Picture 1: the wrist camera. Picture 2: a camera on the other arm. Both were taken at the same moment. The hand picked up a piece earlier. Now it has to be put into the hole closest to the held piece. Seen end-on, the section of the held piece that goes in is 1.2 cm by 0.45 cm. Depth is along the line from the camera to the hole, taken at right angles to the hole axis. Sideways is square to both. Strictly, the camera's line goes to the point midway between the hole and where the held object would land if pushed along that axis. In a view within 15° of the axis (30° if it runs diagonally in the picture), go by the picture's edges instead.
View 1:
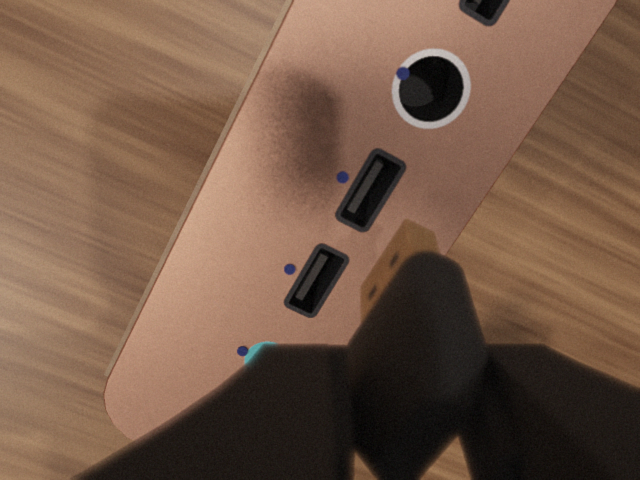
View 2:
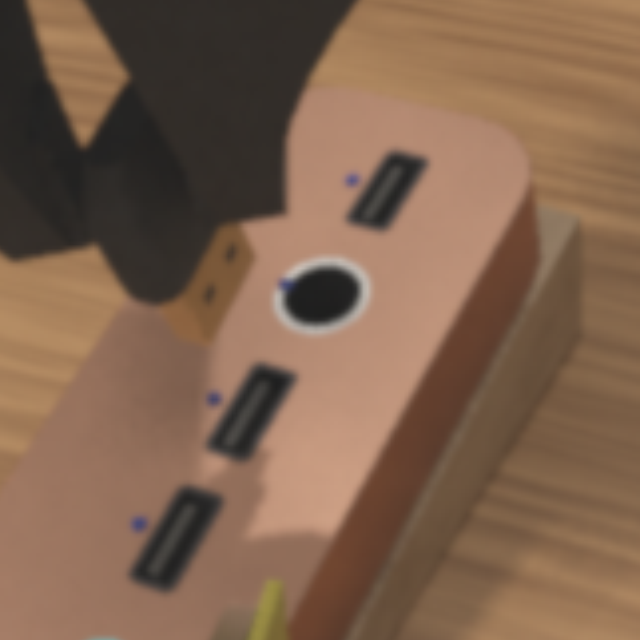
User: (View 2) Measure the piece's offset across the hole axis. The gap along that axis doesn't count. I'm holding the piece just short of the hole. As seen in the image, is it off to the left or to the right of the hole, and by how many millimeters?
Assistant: To the right, 1 mm
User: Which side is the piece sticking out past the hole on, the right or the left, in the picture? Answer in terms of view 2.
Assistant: right
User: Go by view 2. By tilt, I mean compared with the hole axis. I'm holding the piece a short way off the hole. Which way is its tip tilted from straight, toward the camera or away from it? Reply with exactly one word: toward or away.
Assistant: away
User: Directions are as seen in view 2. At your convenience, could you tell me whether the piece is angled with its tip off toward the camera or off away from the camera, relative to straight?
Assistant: Away
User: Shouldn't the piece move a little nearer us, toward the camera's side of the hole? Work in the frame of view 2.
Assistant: No
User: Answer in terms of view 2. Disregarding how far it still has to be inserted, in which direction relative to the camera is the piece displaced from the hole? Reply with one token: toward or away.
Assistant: toward
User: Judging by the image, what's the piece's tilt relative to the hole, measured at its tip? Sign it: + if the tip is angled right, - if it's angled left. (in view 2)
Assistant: 5°
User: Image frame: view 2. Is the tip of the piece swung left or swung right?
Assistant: It's swung right.
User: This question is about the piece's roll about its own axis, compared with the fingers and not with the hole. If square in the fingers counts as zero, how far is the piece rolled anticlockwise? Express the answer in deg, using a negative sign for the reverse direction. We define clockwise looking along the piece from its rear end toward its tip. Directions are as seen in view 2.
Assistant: -27
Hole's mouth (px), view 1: x=370, y=191
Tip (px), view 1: x=396, y=260
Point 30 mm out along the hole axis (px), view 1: x=392, y=268
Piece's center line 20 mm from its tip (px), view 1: x=408, y=359
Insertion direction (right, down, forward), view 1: [-0.01, -0.38, 0.92]
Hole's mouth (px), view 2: x=251, y=411
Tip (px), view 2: x=217, y=297
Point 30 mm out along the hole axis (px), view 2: x=191, y=248
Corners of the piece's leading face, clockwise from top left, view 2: x=223, y=248, x=258, y=257, x=211, y=348, x=176, y=338
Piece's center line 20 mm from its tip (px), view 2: x=159, y=190
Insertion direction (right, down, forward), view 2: [0.06, 0.47, 0.88]
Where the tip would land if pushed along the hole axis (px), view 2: x=263, y=422
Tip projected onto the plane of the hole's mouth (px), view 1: x=378, y=202
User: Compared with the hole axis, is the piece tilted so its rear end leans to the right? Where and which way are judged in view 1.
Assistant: No
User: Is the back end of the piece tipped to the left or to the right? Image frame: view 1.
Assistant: left
